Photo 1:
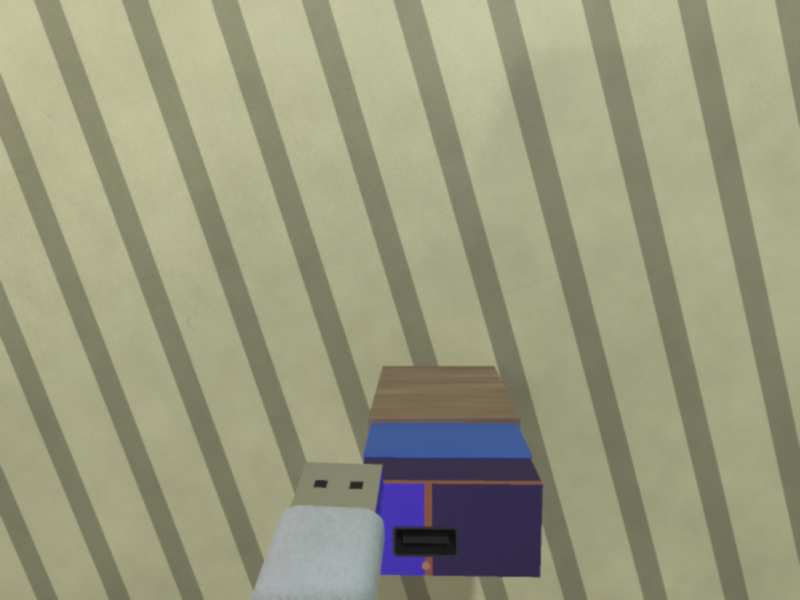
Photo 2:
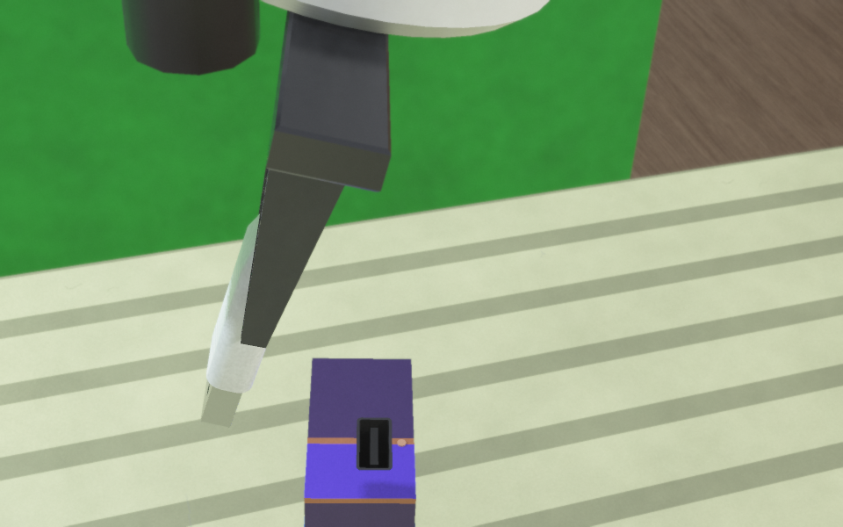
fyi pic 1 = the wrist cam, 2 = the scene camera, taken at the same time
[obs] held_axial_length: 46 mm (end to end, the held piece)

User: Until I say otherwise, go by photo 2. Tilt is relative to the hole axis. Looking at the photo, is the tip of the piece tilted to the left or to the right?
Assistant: To the left.
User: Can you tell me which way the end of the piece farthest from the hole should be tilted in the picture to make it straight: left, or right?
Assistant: Left
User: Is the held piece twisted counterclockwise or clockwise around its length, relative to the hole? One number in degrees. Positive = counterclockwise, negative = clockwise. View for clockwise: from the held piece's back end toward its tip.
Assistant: -0.3
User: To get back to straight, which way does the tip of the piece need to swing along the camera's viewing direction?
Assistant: Toward the camera
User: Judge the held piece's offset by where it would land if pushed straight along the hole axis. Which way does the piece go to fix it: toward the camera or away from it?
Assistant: Away from the camera, 12 mm.
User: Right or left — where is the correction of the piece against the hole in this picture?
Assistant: Right
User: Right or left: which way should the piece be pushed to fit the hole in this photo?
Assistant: It should be pushed to the right.
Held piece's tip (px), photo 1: (345, 474)
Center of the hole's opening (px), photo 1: (425, 541)
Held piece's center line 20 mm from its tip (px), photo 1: (321, 574)
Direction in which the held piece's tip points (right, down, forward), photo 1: [0.08, -0.42, 0.90]
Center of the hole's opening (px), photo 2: (374, 443)
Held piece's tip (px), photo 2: (218, 399)
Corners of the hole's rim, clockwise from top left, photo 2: (359, 419), (388, 419), (389, 468), (359, 468)
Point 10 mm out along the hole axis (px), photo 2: (375, 412)
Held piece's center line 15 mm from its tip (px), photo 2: (236, 348)
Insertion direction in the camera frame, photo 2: [-0.04, 0.78, 0.63]
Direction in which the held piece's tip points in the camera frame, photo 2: [-0.32, 0.72, 0.62]
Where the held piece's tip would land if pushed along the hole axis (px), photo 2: (226, 492)
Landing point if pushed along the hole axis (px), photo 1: (363, 417)
